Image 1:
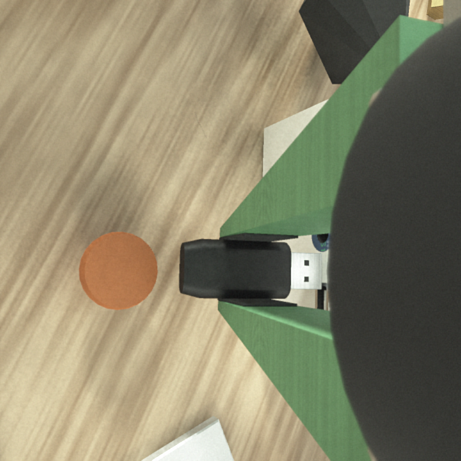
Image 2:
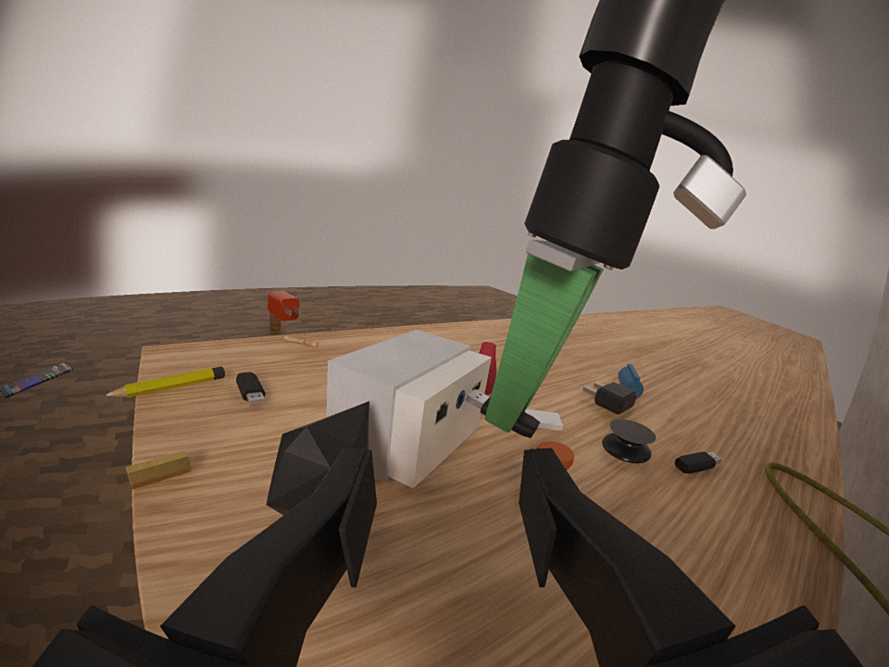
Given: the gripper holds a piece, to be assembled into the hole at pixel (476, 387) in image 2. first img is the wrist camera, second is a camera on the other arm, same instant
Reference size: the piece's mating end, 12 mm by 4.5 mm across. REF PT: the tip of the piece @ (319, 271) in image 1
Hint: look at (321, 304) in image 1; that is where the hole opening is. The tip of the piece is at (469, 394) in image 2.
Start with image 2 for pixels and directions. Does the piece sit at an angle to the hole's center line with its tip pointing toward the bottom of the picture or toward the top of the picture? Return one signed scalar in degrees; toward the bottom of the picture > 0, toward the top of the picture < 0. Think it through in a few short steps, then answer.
Tip at (469, 394)
30 mm back along its center line: (511, 417)
If it were straight, that would be at (514, 409)
The difference has a component of 8.2 px toward the bottom of the picture
At about 1.64 px/mm, that's 8.2 / 1.64 = 5.0 mm
Its back end leans asin(5.0 / 30) = 10° that way, so its tip points toward the top of the picture
Answer: -10
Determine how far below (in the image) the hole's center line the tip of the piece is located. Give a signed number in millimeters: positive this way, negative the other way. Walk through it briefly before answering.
Tip at (469, 394), hole at (476, 387)
Gap along the axis ≈ 0.6 mm
Pushed straight in, it lands at (469, 394)
Its miss has a component of 8.8 px toward the bottom of the picture
Scale that way ≈ 1.56 px/mm
Offset = 8.8 / 1.56 = 5.6 mm
Answer: +5.6
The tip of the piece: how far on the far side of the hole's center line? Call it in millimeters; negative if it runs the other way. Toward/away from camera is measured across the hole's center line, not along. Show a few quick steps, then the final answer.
Image 2: tip at (469, 394), hole at (476, 387)
Image 1: tip at (319, 271), hole at (321, 304)
Let g be the gap along the axis, d the offset away from image 2's camera, and s the offset downward in image 2
s ≈ 5.7 mm
In image 2 it looks -2.5 mm out along the axis: 0.95 g + 0.31 d = -2.5
In image 1 it looks -11.1 mm across the axis (down is positive): 0.87 d - 0.5 s = -11.1
Solving: g = 0.5 mm, d = -9.5 mm
Answer: -9.5
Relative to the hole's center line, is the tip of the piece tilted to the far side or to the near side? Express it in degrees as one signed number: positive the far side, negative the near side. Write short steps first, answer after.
If it were straight, the piece would be seen about 71° from end-on
It's seen about 77° from end-on
Its back end leans 77 - 71 = 6° to the far side, so its tip points to the near side
Answer: -6
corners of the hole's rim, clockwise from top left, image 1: (317, 285), (326, 286), (326, 324), (317, 322)
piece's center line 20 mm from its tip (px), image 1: (263, 269)
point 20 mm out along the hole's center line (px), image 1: (271, 305)
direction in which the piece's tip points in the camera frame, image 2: [-0.84, -0.43, 0.35]
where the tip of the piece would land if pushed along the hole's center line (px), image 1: (320, 271)
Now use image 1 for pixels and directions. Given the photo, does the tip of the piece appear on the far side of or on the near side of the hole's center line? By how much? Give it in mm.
0.6 mm to the far side
